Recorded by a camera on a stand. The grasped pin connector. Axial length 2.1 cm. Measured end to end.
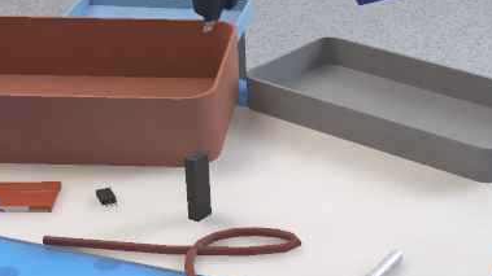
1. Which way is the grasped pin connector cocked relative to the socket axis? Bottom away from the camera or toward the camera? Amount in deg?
Can't tell exactly from this view: somewhere between 1° away and 34° away. I'd look again from closer, or from another side.
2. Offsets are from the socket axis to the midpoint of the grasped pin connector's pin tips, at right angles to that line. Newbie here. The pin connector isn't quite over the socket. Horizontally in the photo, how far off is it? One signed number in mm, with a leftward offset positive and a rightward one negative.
-10 mm
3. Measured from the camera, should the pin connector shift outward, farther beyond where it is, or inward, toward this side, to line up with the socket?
Outward
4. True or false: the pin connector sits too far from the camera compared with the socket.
False
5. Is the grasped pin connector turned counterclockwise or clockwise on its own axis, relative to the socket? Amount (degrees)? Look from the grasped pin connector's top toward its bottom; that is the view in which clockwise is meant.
Unclear from this view: probably between 30° clockwise and 22° counterclockwise. A closer look or another angle would help.
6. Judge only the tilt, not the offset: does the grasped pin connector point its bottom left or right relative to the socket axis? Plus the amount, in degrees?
Can't tell exactly from this view: somewhere between 35° left and 8° left. I'd look again from closer, or from another side.
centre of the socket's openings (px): (196, 155)
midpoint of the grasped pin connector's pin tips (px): (206, 30)
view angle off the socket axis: 64°
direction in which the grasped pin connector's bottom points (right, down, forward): [-0.37, 0.75, 0.55]
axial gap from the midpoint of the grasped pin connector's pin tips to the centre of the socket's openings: 85 mm
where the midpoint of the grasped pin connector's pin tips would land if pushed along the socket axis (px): (215, 181)
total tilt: 23°
